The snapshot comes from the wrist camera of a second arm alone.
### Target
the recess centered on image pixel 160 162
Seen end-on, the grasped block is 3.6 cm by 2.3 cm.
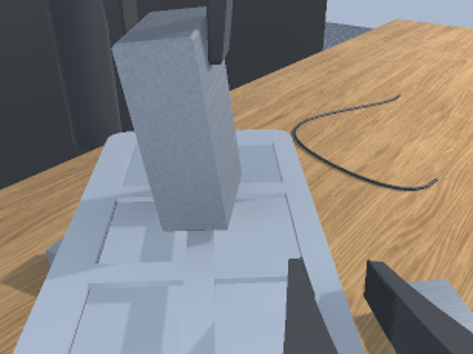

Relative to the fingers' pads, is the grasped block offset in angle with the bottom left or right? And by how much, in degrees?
Right, 7°
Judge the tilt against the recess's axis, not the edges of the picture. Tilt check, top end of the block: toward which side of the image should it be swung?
Right
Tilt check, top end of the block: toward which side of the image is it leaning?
Left
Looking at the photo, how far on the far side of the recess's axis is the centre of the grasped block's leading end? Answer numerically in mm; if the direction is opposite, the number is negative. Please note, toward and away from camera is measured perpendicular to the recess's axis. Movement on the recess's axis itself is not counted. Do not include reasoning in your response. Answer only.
-41
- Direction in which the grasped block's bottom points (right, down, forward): [0.12, 0.81, 0.57]
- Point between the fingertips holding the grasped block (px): (173, 58)
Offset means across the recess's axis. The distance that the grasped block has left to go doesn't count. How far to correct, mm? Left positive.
17 mm
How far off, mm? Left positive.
-17 mm
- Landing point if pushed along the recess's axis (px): (205, 208)
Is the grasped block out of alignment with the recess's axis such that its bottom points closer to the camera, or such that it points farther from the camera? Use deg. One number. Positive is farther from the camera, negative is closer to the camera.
1
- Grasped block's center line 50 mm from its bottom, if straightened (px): (198, 67)
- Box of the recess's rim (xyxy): [119, 142, 194, 185]
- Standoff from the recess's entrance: 2 mm
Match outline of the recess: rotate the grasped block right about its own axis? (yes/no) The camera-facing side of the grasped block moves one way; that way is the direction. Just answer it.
Yes
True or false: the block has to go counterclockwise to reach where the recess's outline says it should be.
True.
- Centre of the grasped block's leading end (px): (205, 202)
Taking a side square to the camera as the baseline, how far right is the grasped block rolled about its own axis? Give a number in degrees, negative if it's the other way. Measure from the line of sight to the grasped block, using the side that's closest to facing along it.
-17
